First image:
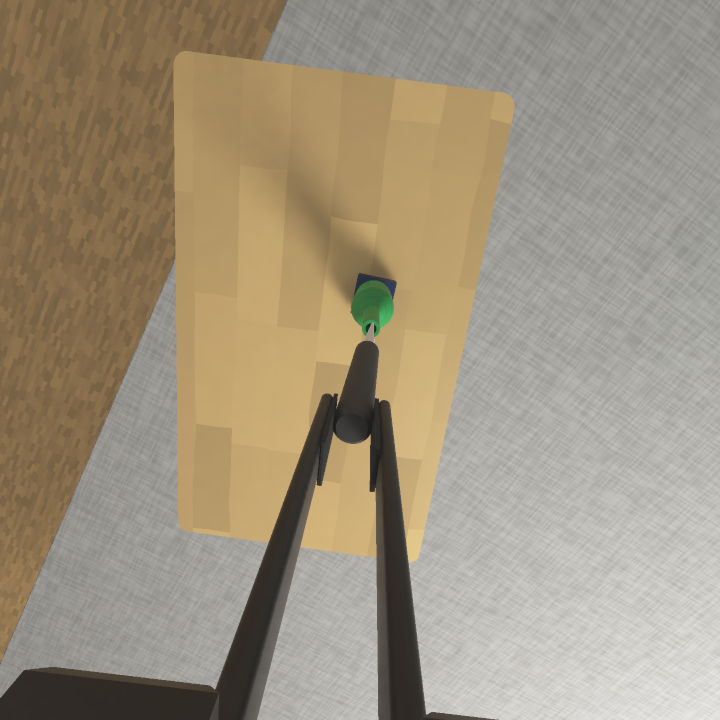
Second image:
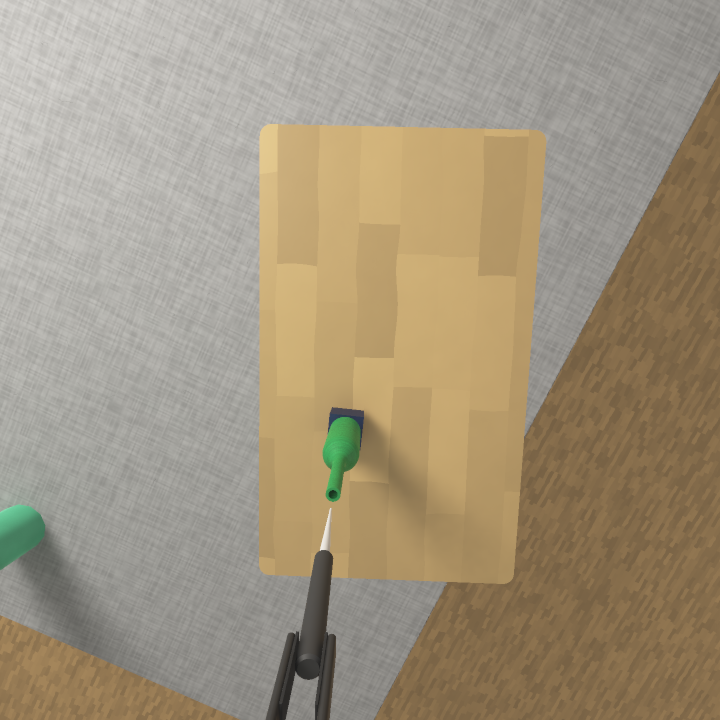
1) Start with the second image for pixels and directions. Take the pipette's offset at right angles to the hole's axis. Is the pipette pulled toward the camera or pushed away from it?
pushed

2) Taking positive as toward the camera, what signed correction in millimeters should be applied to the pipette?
+5 mm

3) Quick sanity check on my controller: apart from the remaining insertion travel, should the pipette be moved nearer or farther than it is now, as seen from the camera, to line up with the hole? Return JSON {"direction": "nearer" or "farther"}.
{"direction": "nearer"}

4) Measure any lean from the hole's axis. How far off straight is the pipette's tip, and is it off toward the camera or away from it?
2°, away from the camera

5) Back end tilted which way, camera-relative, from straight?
Toward the camera.

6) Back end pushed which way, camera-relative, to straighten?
Away from the camera.
